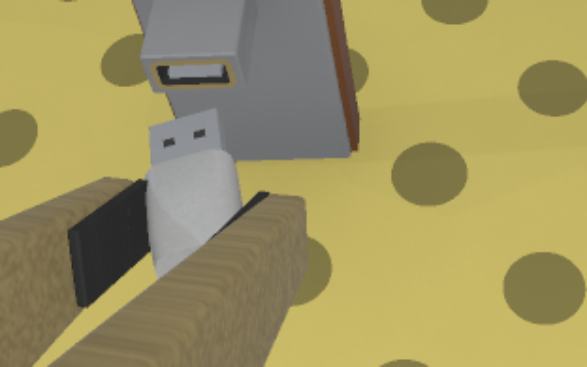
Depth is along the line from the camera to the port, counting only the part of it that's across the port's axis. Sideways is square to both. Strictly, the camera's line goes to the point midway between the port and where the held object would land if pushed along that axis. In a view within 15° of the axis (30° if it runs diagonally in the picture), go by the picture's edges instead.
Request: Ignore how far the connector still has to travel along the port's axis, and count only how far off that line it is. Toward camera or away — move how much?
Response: 1 mm toward the camera.
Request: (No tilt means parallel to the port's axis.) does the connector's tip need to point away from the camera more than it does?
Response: no
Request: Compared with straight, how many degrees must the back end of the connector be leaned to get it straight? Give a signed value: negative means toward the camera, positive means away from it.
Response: +17°
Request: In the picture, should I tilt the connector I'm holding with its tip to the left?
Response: No
